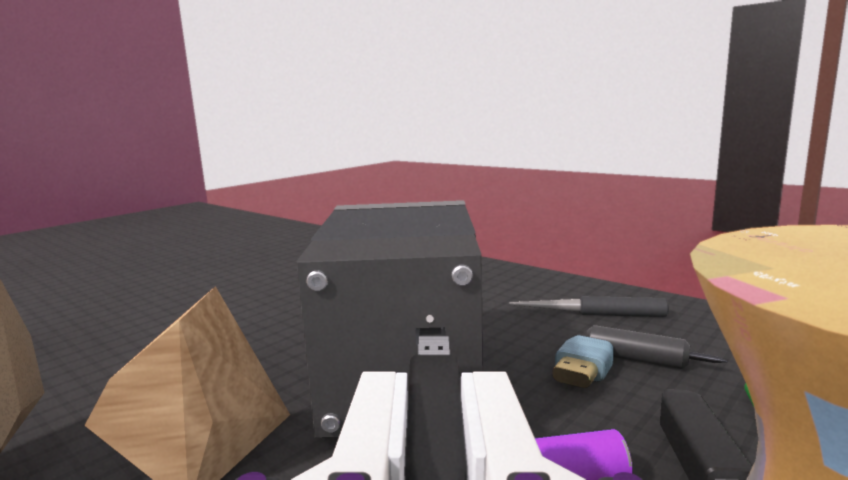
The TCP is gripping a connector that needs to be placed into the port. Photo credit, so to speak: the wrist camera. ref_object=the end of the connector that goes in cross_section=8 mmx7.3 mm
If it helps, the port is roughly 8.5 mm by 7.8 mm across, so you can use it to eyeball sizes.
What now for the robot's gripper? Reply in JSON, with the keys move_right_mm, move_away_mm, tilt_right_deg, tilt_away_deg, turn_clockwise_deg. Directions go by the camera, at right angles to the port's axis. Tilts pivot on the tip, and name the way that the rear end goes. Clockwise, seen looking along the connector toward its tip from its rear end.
{"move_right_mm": -0.8, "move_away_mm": 0.5, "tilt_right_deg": 1, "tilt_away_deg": -8, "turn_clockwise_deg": -2}
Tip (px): (433, 347)
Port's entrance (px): (430, 340)
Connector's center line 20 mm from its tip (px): (434, 394)
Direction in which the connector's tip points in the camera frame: [0.01, -0.38, 0.92]
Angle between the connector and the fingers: 8°
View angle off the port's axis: 25°
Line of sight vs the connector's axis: 34°
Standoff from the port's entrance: 5.6 mm
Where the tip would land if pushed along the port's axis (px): (433, 338)
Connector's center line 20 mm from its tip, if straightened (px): (435, 384)
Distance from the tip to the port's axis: 0.9 mm
